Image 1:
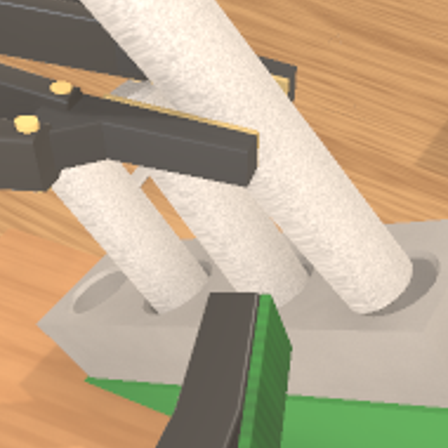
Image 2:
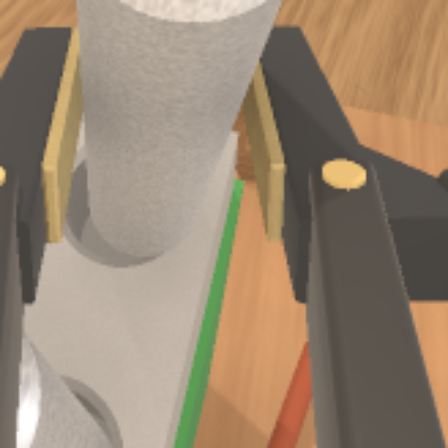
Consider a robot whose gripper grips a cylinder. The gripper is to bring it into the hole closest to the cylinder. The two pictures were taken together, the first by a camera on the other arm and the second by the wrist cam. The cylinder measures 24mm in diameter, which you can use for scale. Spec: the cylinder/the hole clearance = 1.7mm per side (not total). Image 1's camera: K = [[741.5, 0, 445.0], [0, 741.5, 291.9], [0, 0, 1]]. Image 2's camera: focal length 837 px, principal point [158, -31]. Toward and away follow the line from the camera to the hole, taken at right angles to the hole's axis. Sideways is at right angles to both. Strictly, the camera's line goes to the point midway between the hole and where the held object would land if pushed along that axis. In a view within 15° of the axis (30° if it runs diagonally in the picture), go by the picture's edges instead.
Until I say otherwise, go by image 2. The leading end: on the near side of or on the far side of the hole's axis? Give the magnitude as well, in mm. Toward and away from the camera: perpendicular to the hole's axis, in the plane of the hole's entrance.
3.1 mm to the near side
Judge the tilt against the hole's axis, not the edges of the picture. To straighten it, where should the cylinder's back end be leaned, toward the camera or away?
It should be leaned away from the camera.
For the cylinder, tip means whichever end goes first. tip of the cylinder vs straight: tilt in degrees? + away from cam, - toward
+6°
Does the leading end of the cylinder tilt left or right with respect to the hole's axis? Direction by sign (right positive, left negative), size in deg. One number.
-4
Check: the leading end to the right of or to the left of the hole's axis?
right
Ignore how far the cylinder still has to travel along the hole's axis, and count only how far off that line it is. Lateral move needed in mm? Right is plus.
-4.1 mm
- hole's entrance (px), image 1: [395, 281]
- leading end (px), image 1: [382, 287]
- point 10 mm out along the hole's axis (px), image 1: [381, 258]
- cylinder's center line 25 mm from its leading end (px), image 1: [338, 232]
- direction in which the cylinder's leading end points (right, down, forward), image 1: [0.47, 0.63, 0.62]
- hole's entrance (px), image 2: [123, 196]
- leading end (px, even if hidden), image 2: [143, 202]
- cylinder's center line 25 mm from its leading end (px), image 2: [148, 168]
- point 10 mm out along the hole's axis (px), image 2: [120, 180]
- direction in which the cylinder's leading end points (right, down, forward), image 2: [-0.06, 0.50, 0.86]
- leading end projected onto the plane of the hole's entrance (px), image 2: [144, 205]
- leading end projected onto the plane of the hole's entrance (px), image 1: [386, 292]
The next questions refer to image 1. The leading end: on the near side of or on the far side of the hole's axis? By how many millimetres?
2.9 mm to the near side
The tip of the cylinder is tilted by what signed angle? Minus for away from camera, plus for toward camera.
-2°
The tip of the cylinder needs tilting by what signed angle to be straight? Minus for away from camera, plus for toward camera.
+2°
